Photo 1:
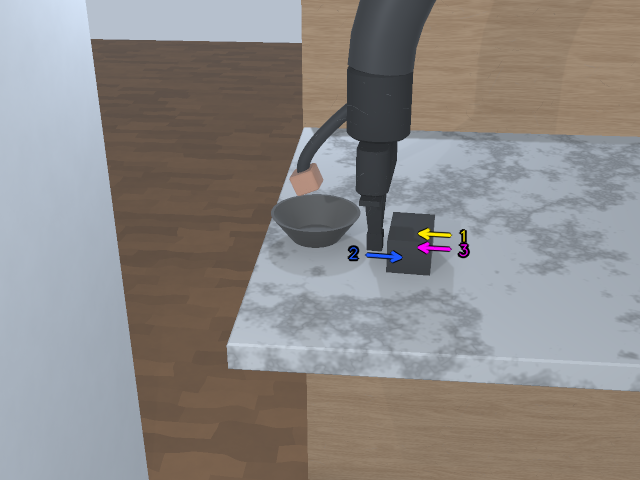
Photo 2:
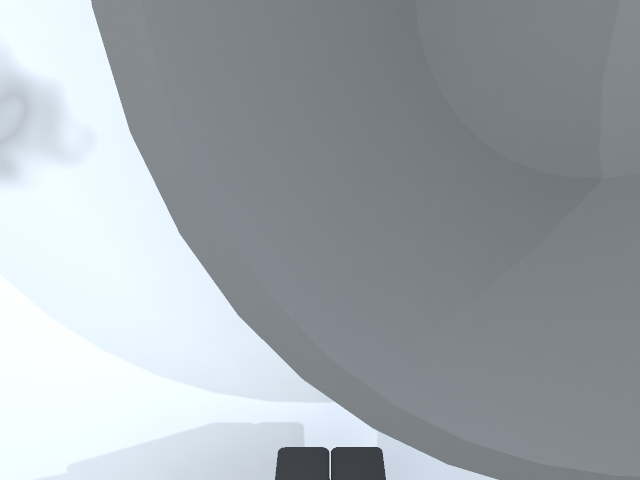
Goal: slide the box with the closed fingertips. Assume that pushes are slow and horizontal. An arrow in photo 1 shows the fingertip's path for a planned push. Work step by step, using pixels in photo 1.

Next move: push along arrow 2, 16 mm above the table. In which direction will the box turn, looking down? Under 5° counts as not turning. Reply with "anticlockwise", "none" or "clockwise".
Center of mass: (411, 242)
Path: (367, 254) to (400, 257)
Looking along the push, its line passes 29 mm right of the center of mass.
Pushing on the right turns it counterclockwise.
Answer: anticlockwise
